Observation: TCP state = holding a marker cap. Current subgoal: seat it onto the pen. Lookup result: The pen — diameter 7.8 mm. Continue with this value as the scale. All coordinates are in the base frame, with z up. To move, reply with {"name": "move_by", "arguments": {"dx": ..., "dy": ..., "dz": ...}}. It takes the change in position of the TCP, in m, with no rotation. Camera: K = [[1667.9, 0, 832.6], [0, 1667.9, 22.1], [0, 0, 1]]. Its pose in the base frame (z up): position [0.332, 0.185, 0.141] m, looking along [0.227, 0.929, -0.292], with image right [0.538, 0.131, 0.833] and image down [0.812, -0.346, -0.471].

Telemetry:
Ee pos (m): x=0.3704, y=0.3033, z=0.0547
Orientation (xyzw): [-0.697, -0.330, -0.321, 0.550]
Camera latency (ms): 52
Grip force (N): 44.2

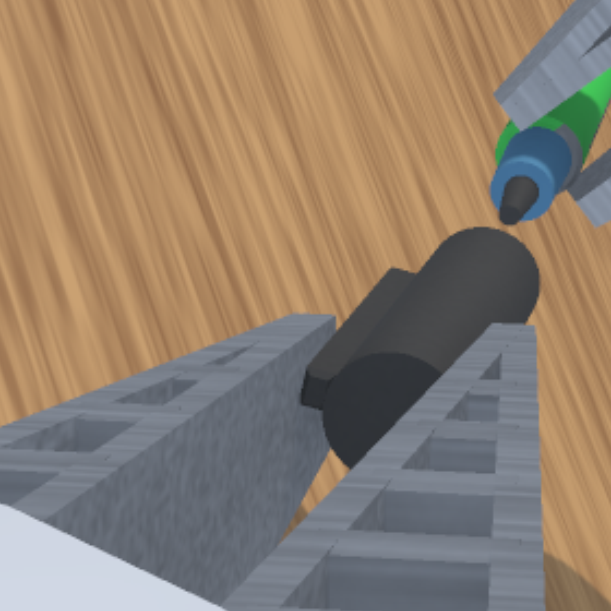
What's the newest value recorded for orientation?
[-0.697, -0.330, -0.321, 0.550]

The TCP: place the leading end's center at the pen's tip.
{"name": "move_by", "arguments": {"dx": -0.0014, "dy": 0.0123, "dz": -0.0007}}

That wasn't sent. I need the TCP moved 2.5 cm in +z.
{"name": "move_by", "arguments": {"dx": 0.0000, "dy": 0.0000, "dz": 0.0250}}
